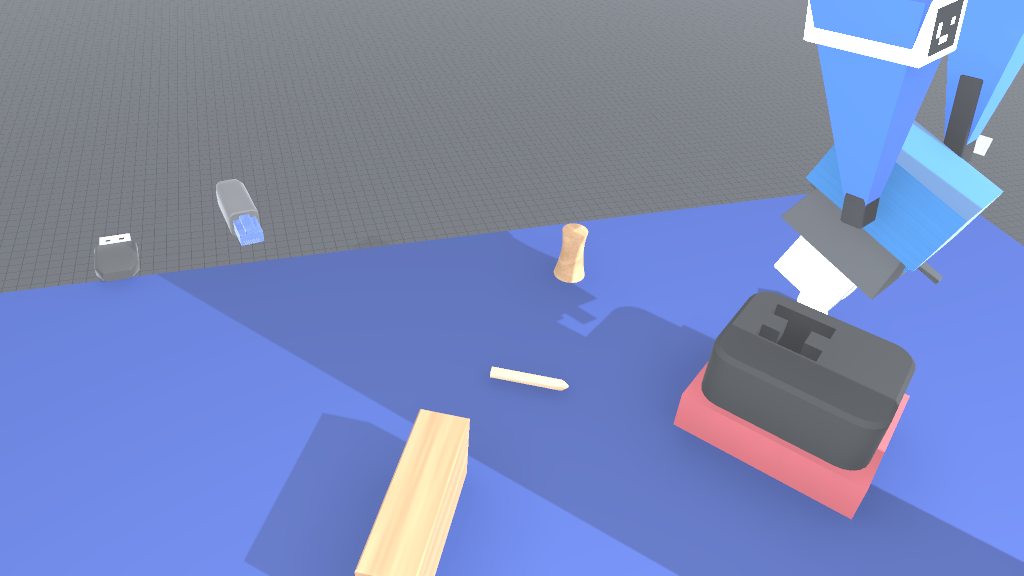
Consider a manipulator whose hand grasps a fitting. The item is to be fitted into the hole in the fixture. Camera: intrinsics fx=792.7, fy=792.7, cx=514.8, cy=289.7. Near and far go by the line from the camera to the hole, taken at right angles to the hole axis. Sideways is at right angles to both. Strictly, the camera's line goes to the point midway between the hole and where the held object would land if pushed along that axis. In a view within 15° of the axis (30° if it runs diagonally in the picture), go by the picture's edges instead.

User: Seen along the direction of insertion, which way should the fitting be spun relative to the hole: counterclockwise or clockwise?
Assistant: It should be spun counterclockwise.

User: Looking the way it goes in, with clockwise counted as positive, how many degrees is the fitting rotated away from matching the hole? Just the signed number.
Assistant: +9

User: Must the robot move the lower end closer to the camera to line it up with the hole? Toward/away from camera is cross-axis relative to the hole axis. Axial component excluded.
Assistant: No

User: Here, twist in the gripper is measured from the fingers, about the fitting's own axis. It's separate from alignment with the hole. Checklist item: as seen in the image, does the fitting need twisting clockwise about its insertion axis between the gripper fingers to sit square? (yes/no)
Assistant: Yes

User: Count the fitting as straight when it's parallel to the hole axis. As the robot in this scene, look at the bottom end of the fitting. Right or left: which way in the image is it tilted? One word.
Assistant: left

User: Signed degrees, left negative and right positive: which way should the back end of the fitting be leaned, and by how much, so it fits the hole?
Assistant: -20°

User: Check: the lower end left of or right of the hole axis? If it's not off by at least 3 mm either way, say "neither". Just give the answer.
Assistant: neither

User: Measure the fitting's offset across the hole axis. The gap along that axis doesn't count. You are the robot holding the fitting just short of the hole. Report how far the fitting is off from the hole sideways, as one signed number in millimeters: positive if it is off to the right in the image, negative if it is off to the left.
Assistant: -1.4 mm
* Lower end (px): (811, 281)
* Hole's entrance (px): (796, 331)
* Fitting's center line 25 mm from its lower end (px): (856, 234)
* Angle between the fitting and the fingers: 30°
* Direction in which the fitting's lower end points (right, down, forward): [-0.40, 0.65, 0.64]
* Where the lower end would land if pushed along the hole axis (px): (787, 342)
